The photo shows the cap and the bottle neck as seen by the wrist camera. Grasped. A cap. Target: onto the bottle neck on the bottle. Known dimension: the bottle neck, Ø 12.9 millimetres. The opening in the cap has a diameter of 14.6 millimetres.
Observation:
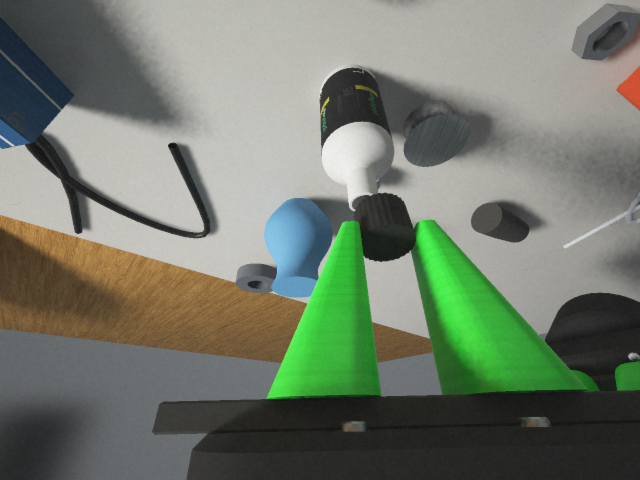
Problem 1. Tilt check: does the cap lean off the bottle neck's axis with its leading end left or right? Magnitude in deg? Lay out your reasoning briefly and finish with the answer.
Leading end at [379, 213]
10 mm back along its center line: [384, 232]
If it were straight, that would be at [383, 235]
The difference has a component of 1.1 px right
At about 2.93 px/mm, that's 1.1 / 2.93 = 0.4 mm
Its back end leans asin(0.4 / 10) = 2° that way, so its leading end points left
Answer: 2° left

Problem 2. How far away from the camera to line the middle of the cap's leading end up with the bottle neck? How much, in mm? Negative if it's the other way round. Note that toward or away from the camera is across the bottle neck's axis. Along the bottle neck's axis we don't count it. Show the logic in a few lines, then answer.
Leading end at [379, 213], bottle neck at [364, 203]
Gap along the axis ≈ 11.7 mm
Pushed straight on, it lands at [375, 190]
Its miss has a component of 11.3 px closer to the camera
Scale that way ≈ 1.63 px/mm
Offset = 11.3 / 1.63 = 6.9 mm
Answer: 6.9

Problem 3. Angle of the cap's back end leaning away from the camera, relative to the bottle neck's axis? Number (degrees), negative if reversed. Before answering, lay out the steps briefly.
Leading end at [379, 213]
10 mm back along its center line: [384, 232]
If it were straight, that would be at [383, 235]
The difference has a component of 2.3 px closer to the camera
At about 1.58 px/mm, that's 2.3 / 1.58 = 1.5 mm
Its back end leans asin(1.5 / 10) = 9° that way, so its leading end points farther from the camera
Answer: -9
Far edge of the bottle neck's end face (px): [366, 213]
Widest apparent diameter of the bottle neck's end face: 31 px
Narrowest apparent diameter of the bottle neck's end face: 20 px
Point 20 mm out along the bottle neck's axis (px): [370, 243]
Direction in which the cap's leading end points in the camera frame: [-0.02, -0.74, 0.67]
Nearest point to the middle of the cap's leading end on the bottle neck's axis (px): [367, 226]
